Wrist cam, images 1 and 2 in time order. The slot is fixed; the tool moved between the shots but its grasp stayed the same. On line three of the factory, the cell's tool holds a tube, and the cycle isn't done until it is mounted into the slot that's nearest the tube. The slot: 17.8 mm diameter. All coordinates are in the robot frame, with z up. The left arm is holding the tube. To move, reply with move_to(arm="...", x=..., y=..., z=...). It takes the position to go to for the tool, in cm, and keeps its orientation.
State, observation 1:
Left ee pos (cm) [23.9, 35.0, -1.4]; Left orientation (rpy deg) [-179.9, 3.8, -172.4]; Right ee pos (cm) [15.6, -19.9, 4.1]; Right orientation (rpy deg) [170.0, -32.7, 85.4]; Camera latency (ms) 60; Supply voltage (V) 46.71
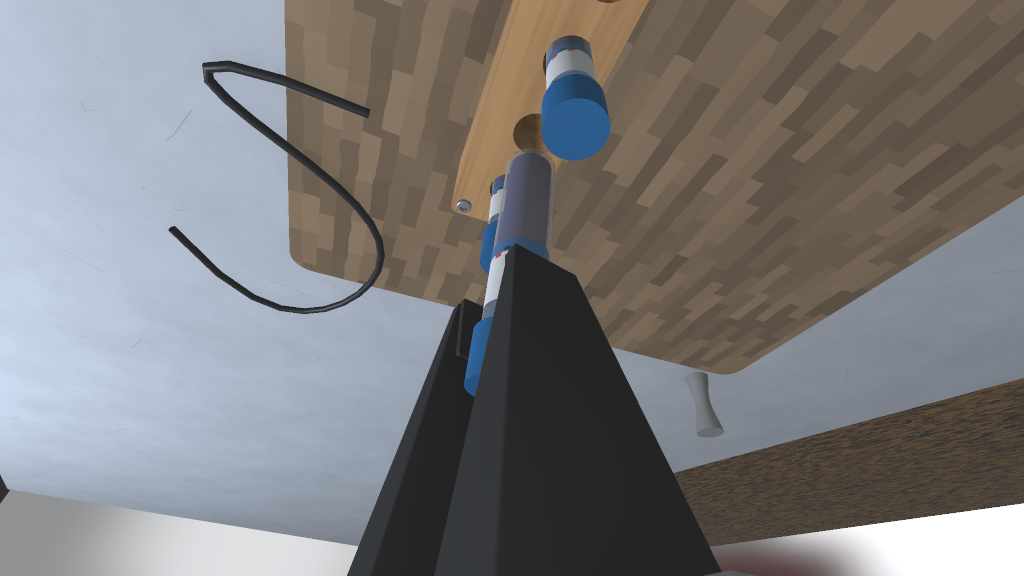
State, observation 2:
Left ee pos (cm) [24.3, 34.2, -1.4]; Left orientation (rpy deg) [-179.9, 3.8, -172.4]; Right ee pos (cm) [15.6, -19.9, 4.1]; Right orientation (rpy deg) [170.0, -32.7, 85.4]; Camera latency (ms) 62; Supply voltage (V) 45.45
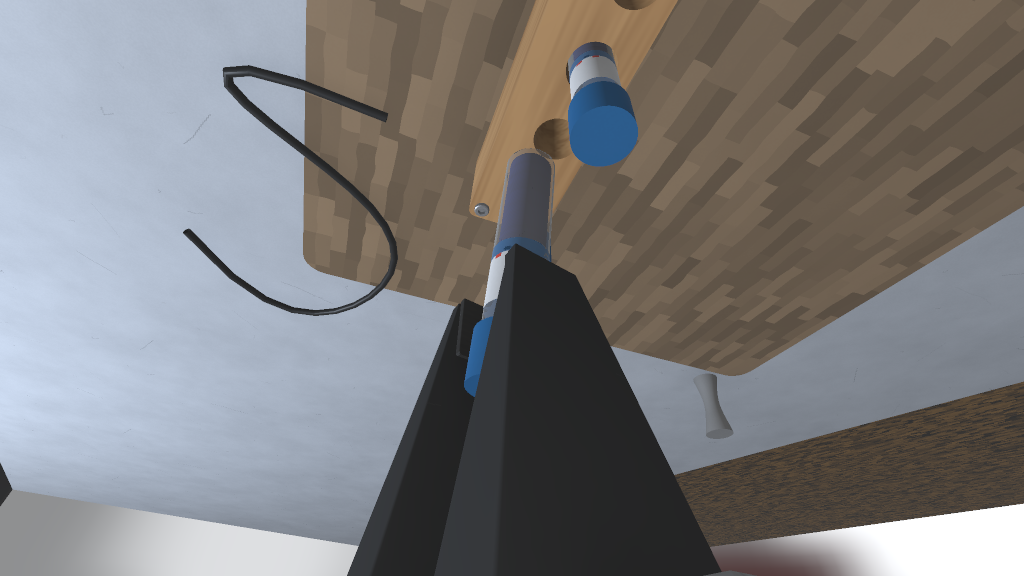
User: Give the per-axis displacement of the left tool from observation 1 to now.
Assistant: [0.4, -0.8, 0.0]
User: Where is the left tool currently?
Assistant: [24.3, 34.2, -1.4]
